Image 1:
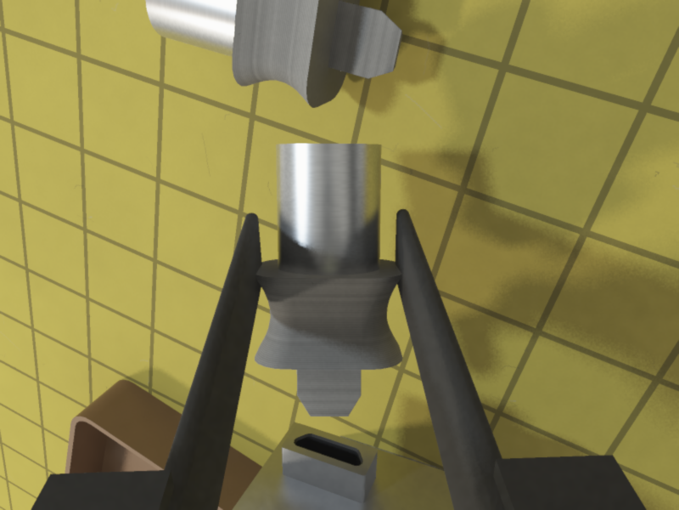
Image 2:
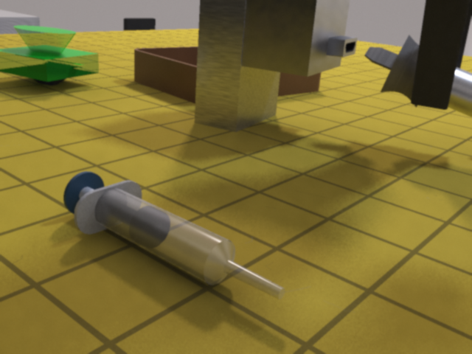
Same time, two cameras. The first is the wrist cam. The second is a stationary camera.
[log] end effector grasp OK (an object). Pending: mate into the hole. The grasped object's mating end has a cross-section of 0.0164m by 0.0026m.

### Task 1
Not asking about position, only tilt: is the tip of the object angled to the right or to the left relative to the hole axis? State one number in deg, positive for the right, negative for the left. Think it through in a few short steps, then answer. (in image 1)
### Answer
Tip at (329,415)
50 mm back along its center line: (328,222)
If it were straight, that would be at (332,240)
The difference has a component of 3.7 px to the left
At about 4.3 px/mm, that's 3.7 / 4.3 = 0.9 mm
Its tail end leans asin(0.9 / 50) = 1° that way, so its tip points to the right
Answer: 1
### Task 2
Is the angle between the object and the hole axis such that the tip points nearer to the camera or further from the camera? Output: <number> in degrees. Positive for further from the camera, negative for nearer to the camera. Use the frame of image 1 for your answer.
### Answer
-18
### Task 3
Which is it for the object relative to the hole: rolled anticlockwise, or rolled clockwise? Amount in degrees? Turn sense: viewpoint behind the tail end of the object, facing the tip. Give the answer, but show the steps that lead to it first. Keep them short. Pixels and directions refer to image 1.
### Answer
Across its tip, its midline runs from (310,414) to (347,415)
Matched to the hole, that would run from (312,411) to (346,418)
So it's rolled about 22° anticlockwise
Answer: anticlockwise, 22°
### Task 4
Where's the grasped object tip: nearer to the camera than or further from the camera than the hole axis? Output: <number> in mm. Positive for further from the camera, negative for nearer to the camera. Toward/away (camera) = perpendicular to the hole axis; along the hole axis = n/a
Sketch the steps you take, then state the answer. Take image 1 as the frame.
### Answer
Image 1: tip at (329,415), hole at (329,448)
Image 2: tip at (366,51), hole at (350,47)
Let g be the gap along the axis, d the offset away from image 1's camera, and s the offset to the right in image 1
s ≈ -0.2 mm
In image 1 it looks 8.1 mm out along the axis: 0.7 g + 0.71 d = 8.1
In image 2 it looks 1.4 mm across the axis (down is positive): 0.87 d + 0.49 s = 1.4
Solving: g = 9.8 mm, d = 1.7 mm
Answer: 1.7
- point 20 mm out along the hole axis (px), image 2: (384,51)
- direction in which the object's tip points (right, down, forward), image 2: [-0.87, -0.44, 0.22]
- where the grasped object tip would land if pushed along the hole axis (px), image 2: (350,49)
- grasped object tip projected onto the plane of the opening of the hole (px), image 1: (328,443)
